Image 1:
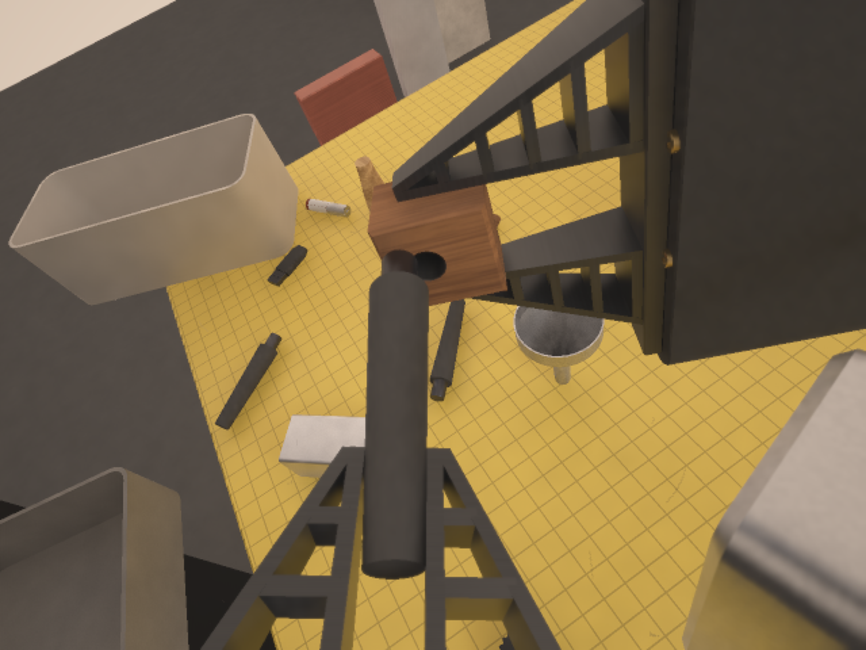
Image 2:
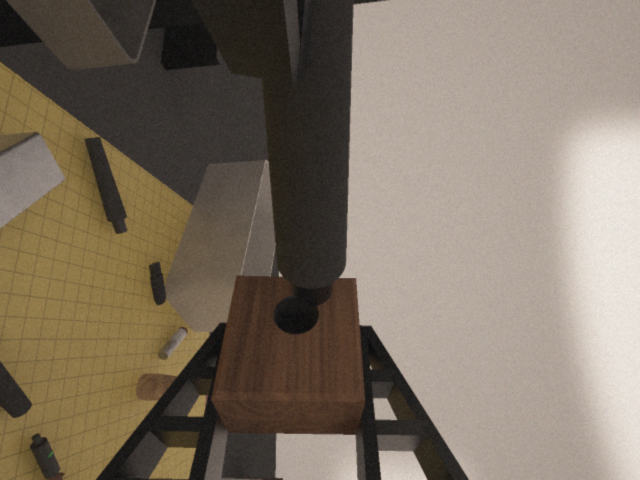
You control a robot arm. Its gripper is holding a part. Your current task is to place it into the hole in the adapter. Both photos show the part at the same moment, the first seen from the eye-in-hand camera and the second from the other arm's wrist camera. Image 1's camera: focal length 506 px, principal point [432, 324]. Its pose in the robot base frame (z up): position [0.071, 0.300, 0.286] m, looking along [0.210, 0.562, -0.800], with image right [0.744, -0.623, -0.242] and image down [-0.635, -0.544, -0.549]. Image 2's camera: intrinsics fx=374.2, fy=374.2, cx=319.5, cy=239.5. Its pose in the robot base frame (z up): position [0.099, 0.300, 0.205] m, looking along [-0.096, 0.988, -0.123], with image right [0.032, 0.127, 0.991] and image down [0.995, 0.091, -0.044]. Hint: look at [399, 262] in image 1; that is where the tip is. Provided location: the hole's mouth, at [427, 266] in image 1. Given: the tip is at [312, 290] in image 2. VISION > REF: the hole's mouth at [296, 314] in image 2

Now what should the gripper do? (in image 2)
Move the part 4 mm to the left and 6 mm toward the viewer. Then push it straight in.
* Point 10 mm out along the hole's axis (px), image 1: [426, 292]
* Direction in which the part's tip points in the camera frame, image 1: [-0.03, -0.74, 0.67]
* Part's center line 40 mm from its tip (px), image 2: [308, 144]
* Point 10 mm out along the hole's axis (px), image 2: [295, 287]
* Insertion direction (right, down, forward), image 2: [-0.02, 0.68, 0.73]
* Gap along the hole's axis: 0 mm
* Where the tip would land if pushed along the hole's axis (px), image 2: [312, 290]
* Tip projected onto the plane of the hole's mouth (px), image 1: [399, 262]
